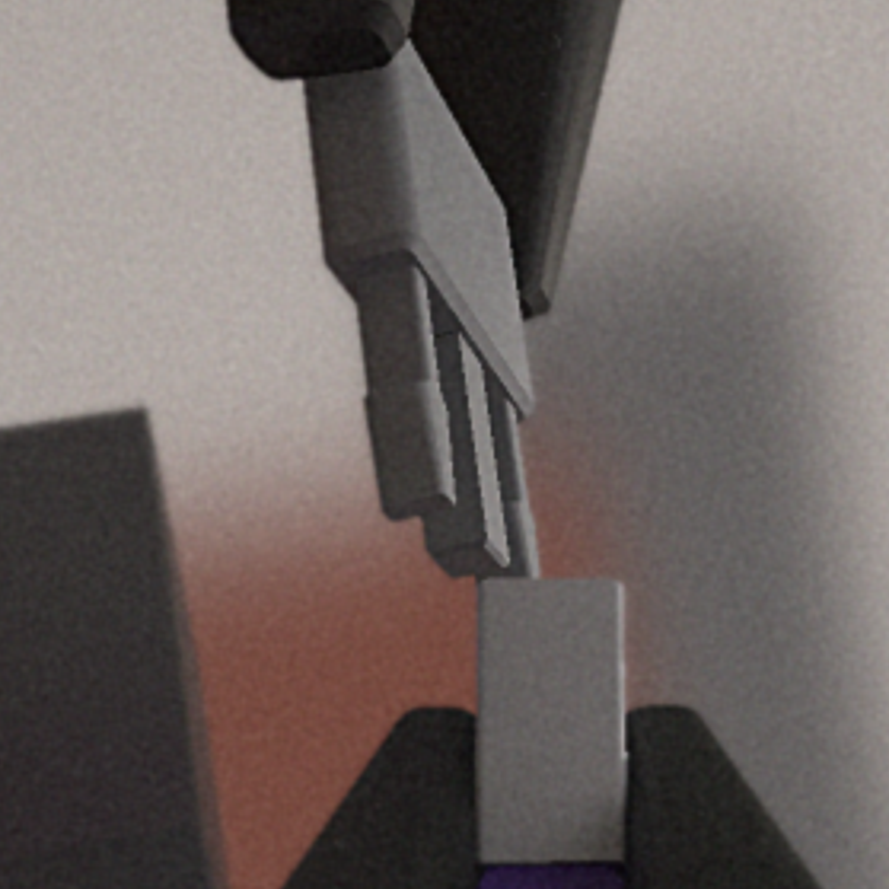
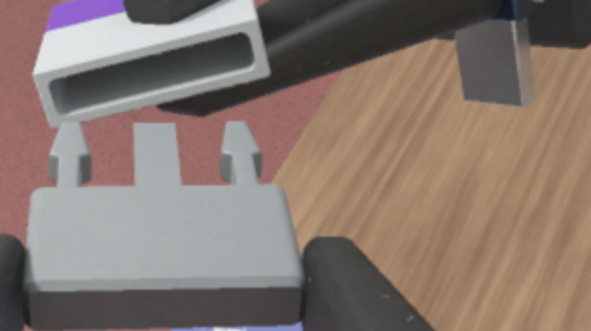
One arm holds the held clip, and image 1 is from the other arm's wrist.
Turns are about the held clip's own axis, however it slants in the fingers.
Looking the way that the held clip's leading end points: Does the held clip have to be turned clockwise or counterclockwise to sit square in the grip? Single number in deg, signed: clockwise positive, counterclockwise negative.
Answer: 0

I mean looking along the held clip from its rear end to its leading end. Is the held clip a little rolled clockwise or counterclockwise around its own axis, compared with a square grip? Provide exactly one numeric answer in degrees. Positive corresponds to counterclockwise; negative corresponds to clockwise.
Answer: 0
